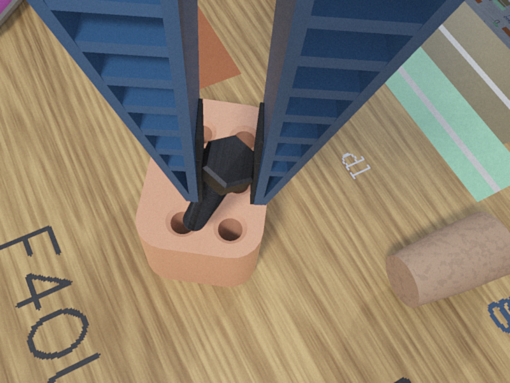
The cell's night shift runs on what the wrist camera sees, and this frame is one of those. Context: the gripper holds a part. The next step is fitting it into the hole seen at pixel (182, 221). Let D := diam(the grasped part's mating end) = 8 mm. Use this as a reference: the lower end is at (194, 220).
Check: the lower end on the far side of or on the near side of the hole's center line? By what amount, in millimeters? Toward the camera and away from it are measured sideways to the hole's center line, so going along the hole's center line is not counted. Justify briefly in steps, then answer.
Lower end at (194, 220), hole at (182, 221)
Gap along the axis ≈ 11.5 mm
Pushed straight in, it lands at (195, 233)
Its miss has a component of 14.1 px to the near side
Scale that way ≈ 2.62 px/mm
Offset = 14.1 / 2.62 = 5.4 mm
Answer: 5.4 mm to the near side

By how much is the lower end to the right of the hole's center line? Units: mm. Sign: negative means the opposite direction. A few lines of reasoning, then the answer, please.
Lower end at (194, 220), hole at (182, 221)
Gap along the axis ≈ 11.5 mm
Pushed straight in, it lands at (195, 233)
Its miss has a component of 11.1 px right
Scale that way ≈ 2.87 px/mm
Offset = 11.1 / 2.87 = 3.9 mm
Answer: 3.9

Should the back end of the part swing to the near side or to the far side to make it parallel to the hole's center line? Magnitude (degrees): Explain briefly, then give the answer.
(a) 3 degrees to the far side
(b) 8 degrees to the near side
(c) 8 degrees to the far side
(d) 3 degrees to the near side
Lower end at (194, 220)
50 mm back along its center line: (229, 162)
If it were straight, that would be at (187, 137)
The difference has a component of 25.8 px to the near side
At about 3.55 px/mm, that's 25.8 / 3.55 = 7.3 mm
Its back end leans asin(7.3 / 50) = 8° that way, so its lower end points to the far side
Answer: c

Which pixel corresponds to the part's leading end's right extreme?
(205, 219)

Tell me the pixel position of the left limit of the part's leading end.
(182, 221)

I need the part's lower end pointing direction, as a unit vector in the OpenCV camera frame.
[-0.28, 0.33, 0.90]

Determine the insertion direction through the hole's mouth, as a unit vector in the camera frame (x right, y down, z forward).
[-0.07, 0.45, 0.89]

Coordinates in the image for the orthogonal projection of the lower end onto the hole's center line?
(180, 207)

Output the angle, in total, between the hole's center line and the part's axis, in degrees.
14
